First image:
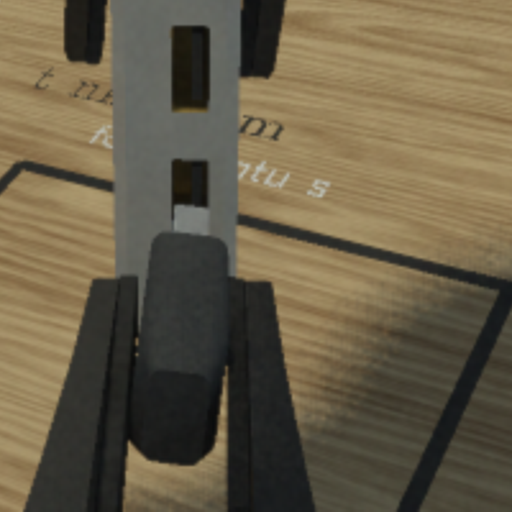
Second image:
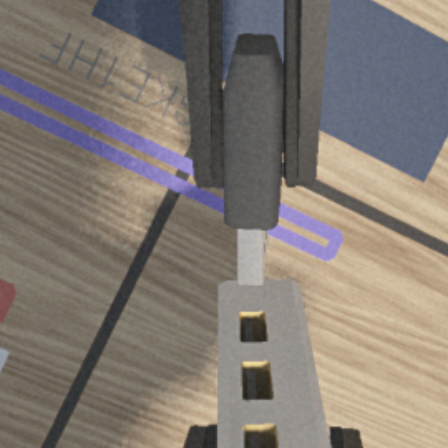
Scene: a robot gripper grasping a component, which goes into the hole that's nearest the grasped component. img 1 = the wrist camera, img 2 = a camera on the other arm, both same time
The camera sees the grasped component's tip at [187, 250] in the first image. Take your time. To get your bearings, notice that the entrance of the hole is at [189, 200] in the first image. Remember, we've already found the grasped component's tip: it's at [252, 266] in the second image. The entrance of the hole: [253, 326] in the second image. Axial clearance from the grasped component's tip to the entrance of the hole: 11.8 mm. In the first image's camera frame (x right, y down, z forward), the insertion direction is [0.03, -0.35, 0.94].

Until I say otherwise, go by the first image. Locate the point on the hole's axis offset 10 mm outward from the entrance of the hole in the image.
[188, 242]
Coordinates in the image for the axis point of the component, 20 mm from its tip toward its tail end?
[182, 319]
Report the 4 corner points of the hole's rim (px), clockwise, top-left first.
[171, 159], [208, 159], [208, 240], [171, 240]
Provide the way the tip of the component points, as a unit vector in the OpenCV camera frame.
[0.04, -0.16, 0.99]
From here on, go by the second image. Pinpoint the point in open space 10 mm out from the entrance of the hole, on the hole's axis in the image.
[252, 276]
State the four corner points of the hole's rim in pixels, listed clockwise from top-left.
[238, 311], [265, 311], [268, 342], [240, 342]
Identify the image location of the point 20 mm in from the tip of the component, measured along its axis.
[253, 168]
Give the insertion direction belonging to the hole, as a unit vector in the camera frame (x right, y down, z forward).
[0.00, 0.95, 0.31]
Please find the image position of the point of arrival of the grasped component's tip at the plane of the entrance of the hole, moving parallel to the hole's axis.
[253, 326]
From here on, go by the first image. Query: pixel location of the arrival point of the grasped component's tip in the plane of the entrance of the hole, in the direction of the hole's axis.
[189, 200]
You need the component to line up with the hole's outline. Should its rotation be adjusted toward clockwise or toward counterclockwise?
It should be adjusted toward counterclockwise.
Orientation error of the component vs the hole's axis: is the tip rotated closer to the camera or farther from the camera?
Farther
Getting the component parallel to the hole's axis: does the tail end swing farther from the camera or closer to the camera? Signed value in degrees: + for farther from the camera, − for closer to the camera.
11
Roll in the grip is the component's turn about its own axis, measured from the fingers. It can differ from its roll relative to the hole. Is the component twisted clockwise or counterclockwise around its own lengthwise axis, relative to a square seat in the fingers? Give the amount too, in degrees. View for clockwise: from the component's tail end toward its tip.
6° clockwise
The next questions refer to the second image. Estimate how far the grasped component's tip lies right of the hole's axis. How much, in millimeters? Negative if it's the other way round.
0
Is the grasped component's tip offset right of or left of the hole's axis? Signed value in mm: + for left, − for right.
0
